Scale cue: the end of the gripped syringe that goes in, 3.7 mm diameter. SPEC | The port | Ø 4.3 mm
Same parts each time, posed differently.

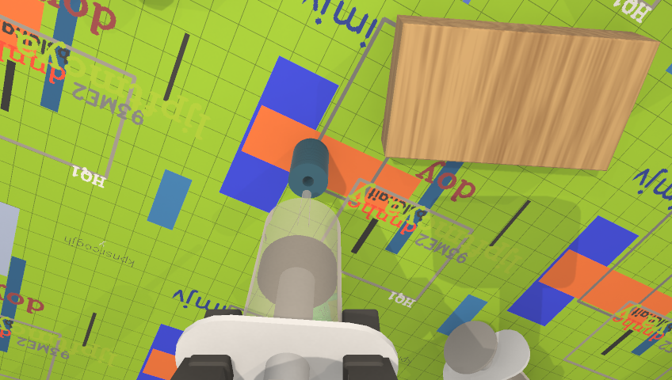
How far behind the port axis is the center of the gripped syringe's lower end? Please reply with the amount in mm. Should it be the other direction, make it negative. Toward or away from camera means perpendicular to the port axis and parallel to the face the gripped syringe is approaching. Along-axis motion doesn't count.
0.0
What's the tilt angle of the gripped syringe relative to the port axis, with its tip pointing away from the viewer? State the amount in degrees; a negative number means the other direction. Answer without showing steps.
0
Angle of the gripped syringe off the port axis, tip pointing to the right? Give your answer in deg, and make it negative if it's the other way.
0
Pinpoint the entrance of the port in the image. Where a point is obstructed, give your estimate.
(308, 181)
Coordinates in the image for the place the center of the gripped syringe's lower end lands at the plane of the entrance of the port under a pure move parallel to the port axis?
(308, 181)
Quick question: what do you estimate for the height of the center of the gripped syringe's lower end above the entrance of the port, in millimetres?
8.7

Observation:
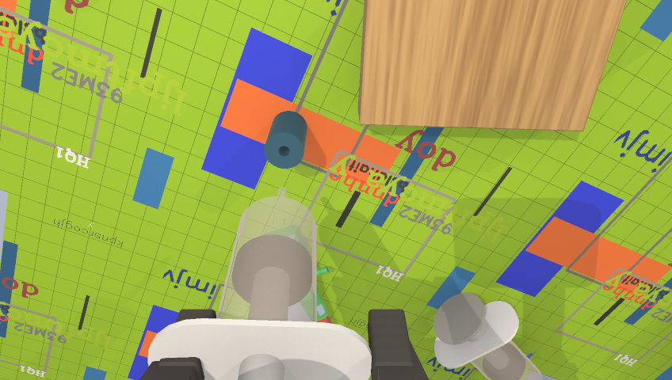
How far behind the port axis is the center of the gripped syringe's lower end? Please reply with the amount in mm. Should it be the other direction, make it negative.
7.4
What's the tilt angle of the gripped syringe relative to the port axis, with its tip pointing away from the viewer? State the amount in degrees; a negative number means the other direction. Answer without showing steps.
0
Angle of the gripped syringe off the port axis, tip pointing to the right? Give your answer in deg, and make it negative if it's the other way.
-3
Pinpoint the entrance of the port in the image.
(284, 151)
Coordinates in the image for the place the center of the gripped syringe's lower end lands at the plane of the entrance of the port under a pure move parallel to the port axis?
(286, 169)
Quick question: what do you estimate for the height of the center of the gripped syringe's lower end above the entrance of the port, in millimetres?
15.7

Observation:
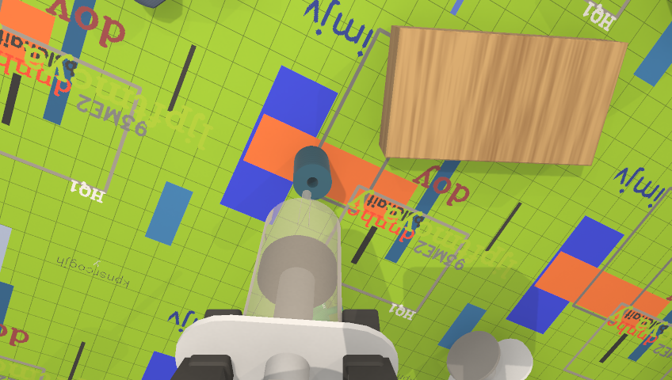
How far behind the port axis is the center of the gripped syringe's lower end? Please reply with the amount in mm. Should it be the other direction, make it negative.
-0.9
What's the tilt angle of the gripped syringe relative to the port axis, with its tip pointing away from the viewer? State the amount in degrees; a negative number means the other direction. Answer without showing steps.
-7
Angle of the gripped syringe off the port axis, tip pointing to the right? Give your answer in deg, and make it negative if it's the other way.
4
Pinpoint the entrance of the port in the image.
(312, 182)
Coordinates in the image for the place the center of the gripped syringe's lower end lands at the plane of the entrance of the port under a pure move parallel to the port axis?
(306, 180)
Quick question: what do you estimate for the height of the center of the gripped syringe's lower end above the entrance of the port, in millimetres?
12.4

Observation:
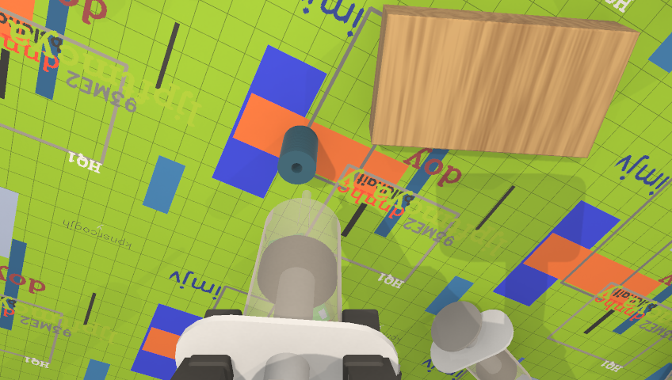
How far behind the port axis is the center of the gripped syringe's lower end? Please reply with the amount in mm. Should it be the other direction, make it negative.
0.4
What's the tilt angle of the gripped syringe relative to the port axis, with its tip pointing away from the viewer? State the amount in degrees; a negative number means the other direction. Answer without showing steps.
3
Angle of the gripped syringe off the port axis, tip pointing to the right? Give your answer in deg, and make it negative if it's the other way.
0
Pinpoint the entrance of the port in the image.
(296, 168)
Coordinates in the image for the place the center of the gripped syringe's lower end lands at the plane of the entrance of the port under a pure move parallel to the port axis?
(309, 170)
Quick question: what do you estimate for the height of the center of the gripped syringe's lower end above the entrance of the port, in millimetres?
15.8

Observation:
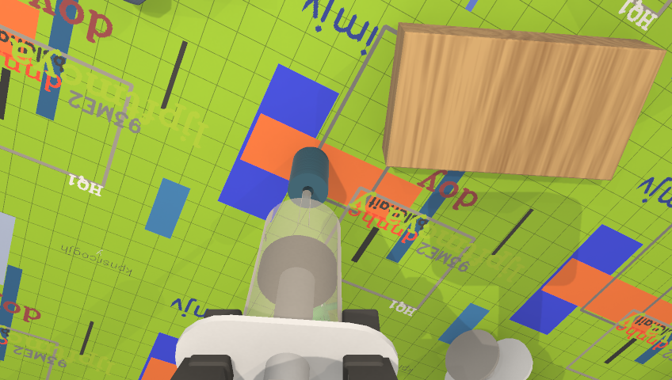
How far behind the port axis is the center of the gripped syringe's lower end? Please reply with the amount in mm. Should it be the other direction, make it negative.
-1.8
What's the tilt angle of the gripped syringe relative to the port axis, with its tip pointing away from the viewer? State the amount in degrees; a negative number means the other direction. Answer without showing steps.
0
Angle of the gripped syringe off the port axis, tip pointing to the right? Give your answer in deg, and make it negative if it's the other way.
0
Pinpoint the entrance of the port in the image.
(307, 191)
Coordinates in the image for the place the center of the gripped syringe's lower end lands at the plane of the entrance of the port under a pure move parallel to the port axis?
(307, 186)
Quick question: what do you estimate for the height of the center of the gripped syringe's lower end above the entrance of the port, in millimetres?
4.6

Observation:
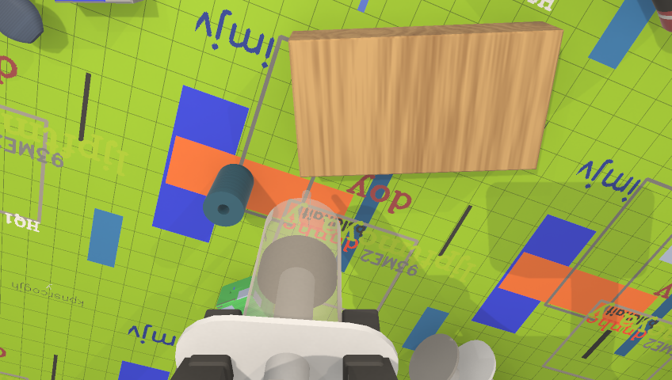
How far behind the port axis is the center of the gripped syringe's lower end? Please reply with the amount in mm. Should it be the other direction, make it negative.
-15.3
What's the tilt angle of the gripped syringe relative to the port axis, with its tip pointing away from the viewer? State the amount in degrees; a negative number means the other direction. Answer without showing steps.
-1
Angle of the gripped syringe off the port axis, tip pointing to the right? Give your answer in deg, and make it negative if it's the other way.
0
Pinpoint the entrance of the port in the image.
(223, 209)
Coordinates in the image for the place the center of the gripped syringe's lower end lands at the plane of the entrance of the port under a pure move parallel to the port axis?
(306, 193)
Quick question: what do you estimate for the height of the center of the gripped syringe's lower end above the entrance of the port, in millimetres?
0.2
